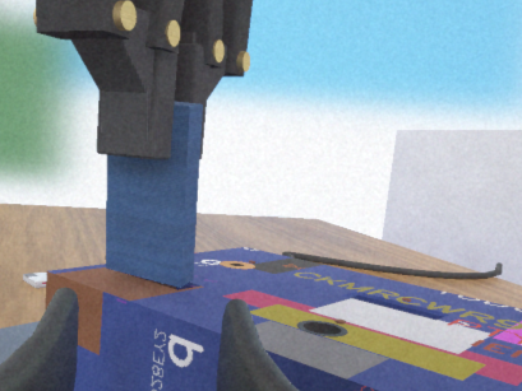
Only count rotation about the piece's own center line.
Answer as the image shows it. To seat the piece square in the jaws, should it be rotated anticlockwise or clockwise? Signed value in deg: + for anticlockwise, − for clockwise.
0
